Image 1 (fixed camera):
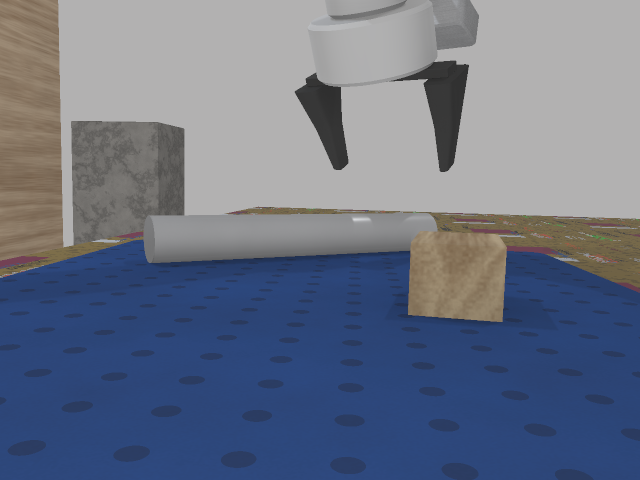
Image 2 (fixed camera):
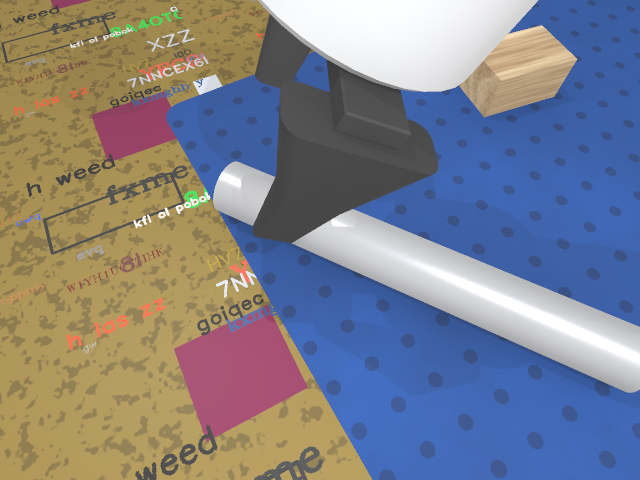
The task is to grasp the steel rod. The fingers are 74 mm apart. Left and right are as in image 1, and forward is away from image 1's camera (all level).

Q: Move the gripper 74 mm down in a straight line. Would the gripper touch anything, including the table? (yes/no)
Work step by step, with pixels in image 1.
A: Path of the gripper's tip: (391, 167) to (387, 272)
Height above the table: 59 mm to -15 mm
After 57 mm, a finger hits the table at (335, 247).
Answer: yes
